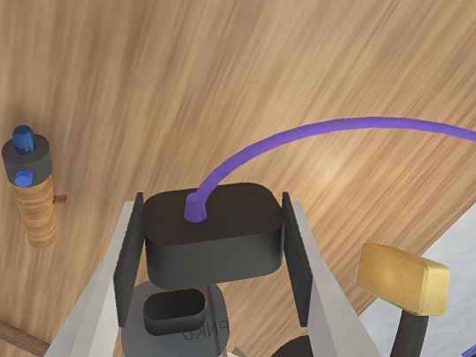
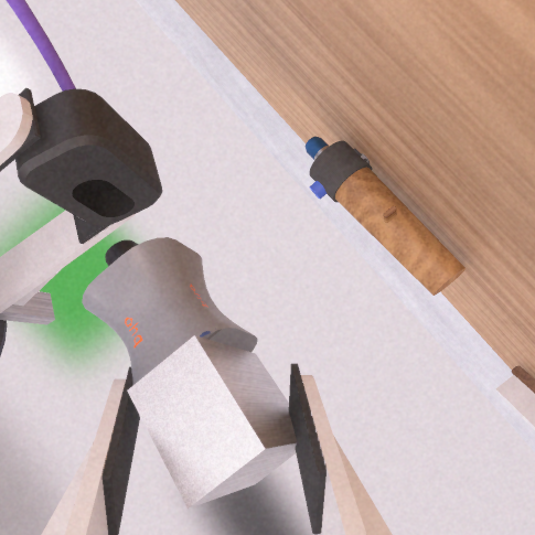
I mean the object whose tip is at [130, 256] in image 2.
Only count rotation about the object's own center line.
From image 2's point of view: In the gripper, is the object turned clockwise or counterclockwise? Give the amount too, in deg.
counterclockwise, 28°

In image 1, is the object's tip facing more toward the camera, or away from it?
toward

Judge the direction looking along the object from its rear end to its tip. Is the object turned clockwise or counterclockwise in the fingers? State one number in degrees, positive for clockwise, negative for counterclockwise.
-28

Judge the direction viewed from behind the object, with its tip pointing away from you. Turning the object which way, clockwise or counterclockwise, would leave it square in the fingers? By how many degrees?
clockwise, 28°

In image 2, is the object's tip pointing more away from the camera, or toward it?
away
